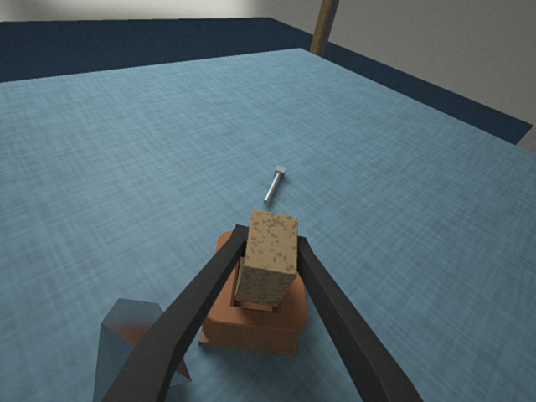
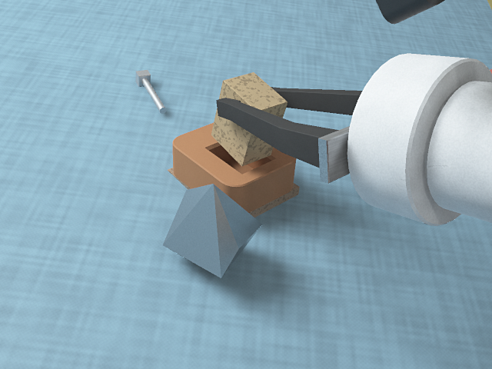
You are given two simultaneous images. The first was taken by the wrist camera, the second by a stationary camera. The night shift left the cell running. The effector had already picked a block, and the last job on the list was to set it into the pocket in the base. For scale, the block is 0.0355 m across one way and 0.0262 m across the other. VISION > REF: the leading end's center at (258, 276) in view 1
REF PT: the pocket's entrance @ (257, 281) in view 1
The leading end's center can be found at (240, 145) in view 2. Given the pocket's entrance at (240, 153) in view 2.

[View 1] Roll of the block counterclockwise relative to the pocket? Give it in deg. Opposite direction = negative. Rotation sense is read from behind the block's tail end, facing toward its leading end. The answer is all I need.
-1.3
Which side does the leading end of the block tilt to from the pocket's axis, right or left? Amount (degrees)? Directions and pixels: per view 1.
left, 3.7 deg
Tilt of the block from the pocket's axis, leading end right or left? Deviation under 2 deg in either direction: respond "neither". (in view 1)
left
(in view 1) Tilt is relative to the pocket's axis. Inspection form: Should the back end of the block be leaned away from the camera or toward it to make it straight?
The back end should be leaned 11.3° away from the camera.
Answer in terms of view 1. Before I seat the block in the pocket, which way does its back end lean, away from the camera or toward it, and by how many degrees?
Toward the camera, by 11.3 degrees.
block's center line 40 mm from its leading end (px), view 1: (270, 245)
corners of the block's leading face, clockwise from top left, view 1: (242, 249), (279, 255), (276, 307), (234, 300)
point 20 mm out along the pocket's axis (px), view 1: (261, 262)
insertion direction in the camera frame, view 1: [-0.15, 0.78, 0.61]
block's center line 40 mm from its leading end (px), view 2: (253, 99)
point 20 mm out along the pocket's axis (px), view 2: (241, 128)
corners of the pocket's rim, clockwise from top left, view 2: (208, 147), (238, 135), (272, 158), (242, 171)
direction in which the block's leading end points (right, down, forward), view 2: [-0.21, 0.70, 0.68]
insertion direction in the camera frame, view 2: [-0.05, 0.80, 0.59]
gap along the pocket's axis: 6.6 mm
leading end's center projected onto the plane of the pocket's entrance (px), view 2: (240, 153)
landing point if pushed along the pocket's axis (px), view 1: (256, 282)
